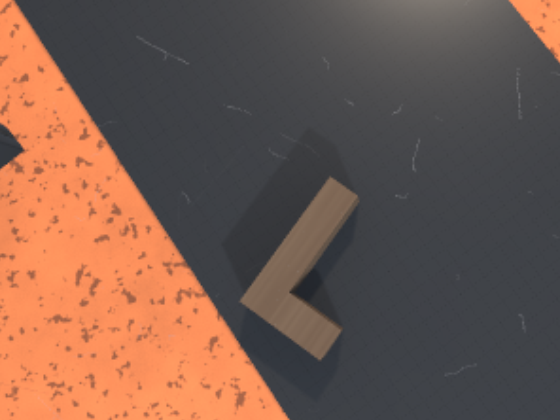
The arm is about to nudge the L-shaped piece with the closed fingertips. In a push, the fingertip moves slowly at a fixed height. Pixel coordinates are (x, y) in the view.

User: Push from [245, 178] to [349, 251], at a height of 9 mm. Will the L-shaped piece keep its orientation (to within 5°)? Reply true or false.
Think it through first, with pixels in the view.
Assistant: In the view, it goes mostly right.
The center of mass is at [303, 271].
The push's line passes above the center of mass.
Pushing right, above the center of mass, turns it clockwise.
Answer: false
